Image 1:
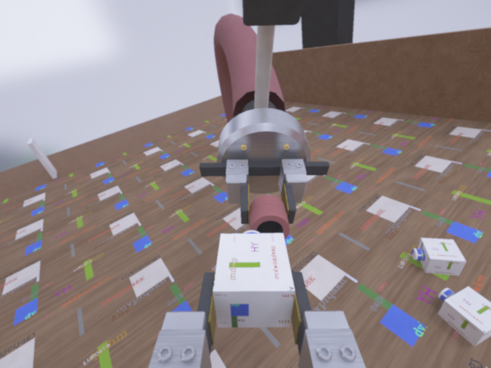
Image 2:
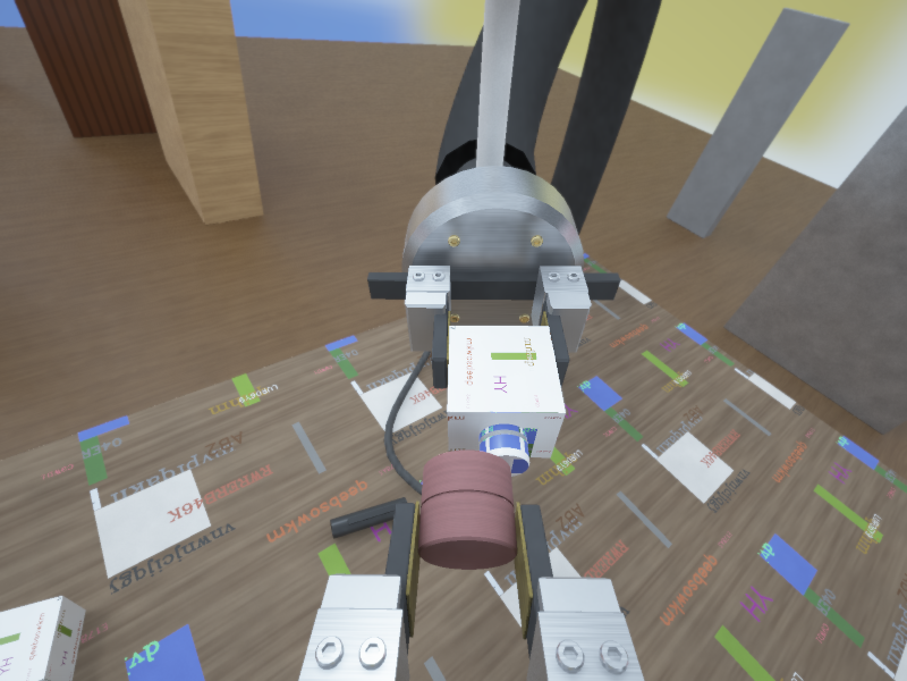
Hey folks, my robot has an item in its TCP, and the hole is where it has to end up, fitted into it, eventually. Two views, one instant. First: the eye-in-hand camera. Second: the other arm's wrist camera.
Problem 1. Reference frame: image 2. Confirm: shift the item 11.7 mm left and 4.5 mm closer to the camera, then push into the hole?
Yes. It's already straight, so go ahead.
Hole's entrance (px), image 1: (269, 231)
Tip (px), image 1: (251, 238)
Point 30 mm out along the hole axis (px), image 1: (274, 268)
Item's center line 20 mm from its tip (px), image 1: (252, 263)
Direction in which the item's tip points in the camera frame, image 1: [0.00, -0.50, 0.87]
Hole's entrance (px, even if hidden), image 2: (466, 470)
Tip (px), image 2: (504, 466)
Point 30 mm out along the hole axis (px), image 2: (466, 390)
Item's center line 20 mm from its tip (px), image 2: (500, 412)
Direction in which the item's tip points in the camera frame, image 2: [-0.01, 0.73, -0.68]
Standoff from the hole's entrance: 3.3 mm
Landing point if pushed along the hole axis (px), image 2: (505, 476)
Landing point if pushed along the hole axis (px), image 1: (251, 235)
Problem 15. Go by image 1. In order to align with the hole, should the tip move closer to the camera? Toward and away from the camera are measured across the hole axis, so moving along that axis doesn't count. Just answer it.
Yes
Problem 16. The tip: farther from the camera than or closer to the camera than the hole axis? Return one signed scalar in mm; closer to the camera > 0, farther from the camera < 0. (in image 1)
-2.7
